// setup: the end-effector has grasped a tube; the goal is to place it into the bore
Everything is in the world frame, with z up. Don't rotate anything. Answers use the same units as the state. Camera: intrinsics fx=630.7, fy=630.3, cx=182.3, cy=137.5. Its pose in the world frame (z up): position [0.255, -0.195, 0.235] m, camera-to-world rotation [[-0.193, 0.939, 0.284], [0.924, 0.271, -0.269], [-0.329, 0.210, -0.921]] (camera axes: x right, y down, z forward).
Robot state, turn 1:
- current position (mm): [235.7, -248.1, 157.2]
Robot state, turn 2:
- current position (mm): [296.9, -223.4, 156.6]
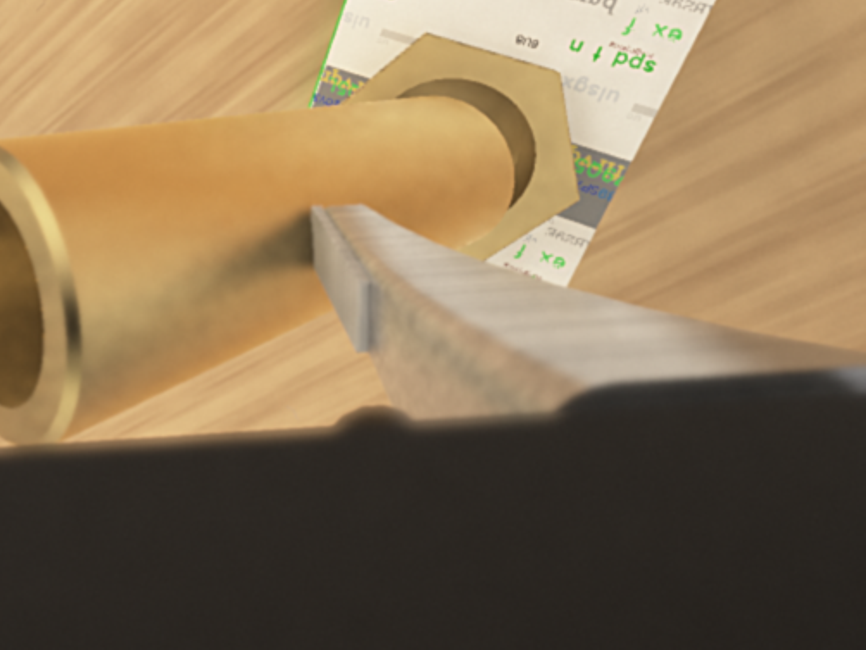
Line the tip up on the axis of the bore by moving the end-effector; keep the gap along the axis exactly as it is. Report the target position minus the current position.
[-0.7, 4.5, 0.0]
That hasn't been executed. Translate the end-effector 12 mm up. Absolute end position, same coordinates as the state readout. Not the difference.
[296.9, -223.4, 168.6]
